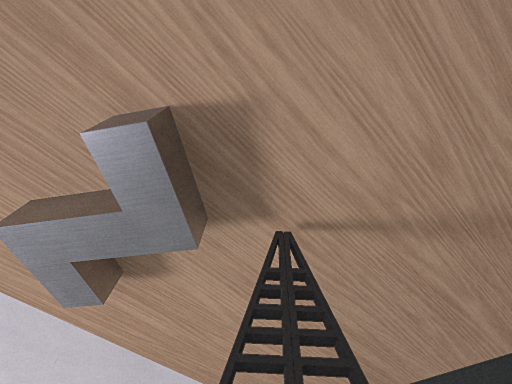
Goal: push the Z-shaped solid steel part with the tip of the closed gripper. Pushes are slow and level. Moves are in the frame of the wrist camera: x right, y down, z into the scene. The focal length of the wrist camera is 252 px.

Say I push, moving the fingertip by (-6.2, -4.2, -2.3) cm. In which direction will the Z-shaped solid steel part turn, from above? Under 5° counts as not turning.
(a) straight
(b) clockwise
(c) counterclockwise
c

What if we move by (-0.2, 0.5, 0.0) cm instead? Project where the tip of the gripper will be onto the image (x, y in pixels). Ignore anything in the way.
(278, 244)
